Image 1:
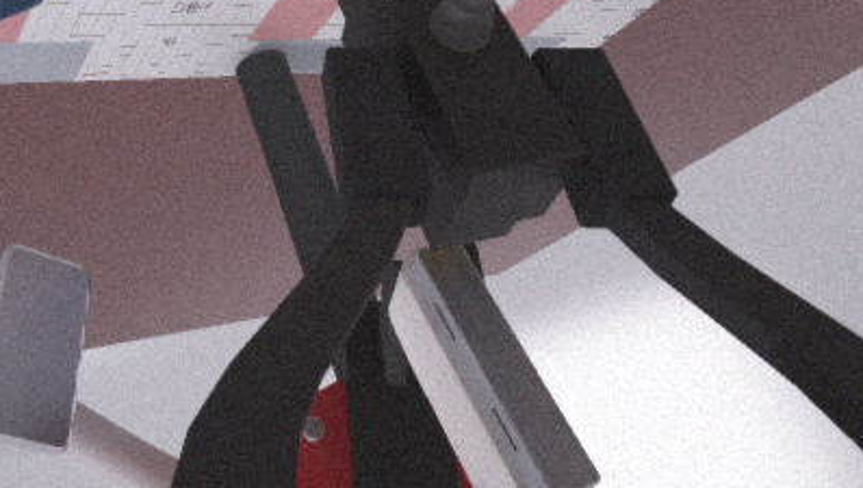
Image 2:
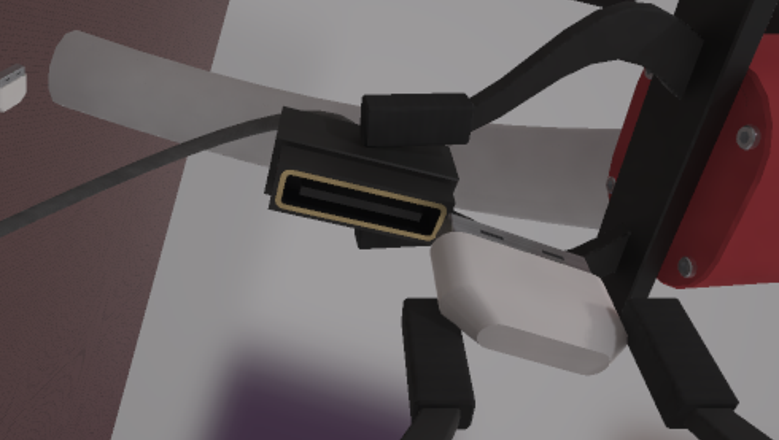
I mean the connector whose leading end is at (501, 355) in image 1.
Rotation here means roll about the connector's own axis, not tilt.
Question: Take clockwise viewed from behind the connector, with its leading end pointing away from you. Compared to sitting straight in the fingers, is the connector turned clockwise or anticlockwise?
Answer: clockwise
